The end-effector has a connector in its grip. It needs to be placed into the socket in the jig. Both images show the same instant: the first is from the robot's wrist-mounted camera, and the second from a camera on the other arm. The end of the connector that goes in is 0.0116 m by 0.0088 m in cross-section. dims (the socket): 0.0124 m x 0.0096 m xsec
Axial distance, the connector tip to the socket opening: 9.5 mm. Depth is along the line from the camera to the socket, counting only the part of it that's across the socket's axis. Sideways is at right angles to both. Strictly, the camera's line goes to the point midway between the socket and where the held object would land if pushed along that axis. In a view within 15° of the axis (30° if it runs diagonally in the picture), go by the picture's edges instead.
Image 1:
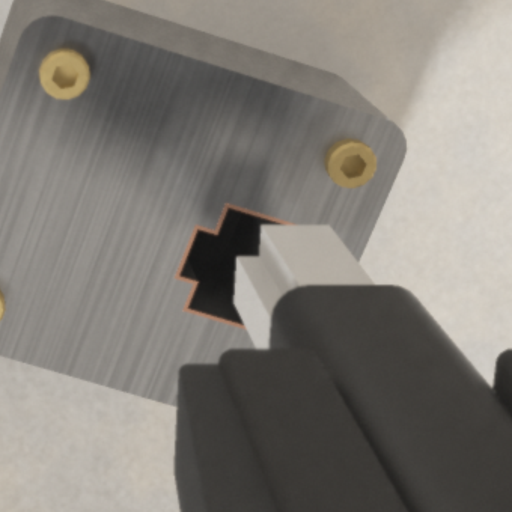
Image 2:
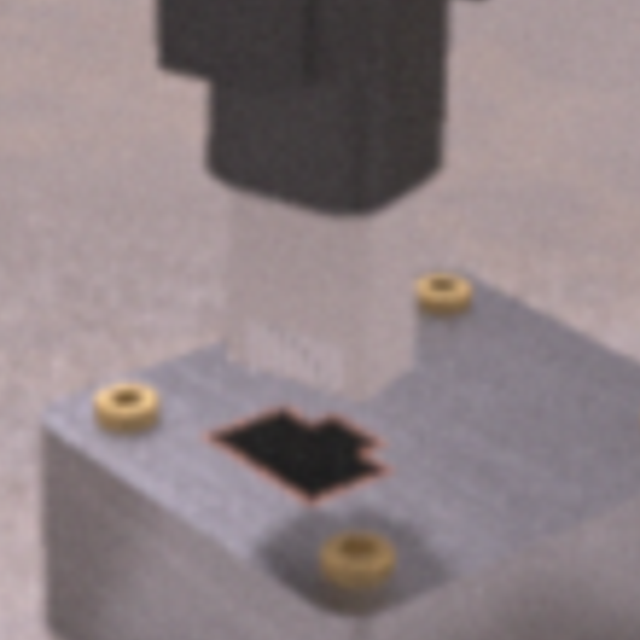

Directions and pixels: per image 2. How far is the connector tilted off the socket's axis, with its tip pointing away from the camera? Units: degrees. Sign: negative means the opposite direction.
0.2
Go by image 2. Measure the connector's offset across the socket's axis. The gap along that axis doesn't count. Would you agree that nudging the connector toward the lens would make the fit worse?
Yes
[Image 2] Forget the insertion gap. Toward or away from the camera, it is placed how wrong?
Too much toward the camera
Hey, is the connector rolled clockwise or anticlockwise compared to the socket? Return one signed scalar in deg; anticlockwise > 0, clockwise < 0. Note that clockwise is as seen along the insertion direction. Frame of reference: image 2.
17.9
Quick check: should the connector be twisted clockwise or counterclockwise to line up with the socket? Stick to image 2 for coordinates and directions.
clockwise
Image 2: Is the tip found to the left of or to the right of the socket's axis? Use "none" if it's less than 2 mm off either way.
none
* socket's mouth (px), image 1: [239, 268]
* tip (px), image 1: [290, 278]
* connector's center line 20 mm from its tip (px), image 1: [360, 390]
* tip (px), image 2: [320, 365]
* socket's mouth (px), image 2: [296, 453]
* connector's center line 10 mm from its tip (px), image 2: [323, 238]
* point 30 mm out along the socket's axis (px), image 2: [307, 77]
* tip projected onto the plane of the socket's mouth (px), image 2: [316, 481]
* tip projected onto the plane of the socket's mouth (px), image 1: [265, 238]
